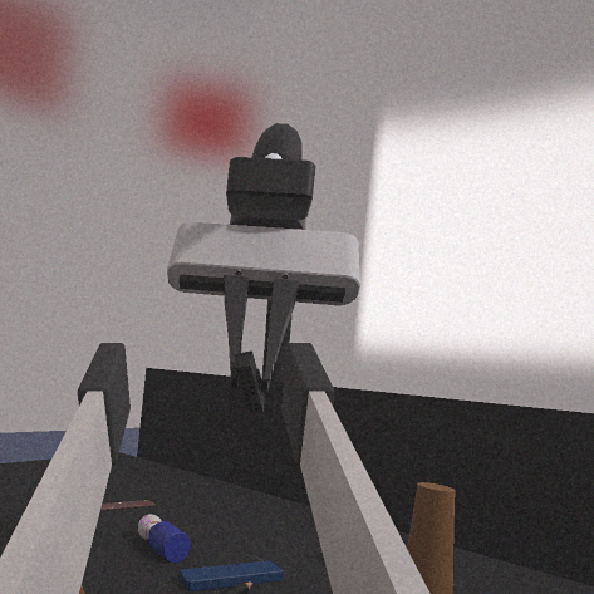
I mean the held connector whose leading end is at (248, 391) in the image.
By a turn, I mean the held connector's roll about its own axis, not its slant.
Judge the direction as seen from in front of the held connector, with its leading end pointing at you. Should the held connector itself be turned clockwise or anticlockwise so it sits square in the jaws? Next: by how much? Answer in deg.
18 degrees clockwise

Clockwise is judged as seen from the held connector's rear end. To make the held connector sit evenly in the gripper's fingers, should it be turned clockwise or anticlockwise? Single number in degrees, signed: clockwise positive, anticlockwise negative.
-18

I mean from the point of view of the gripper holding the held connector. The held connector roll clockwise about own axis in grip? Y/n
yes

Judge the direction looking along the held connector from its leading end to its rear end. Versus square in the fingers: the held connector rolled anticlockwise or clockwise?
anticlockwise
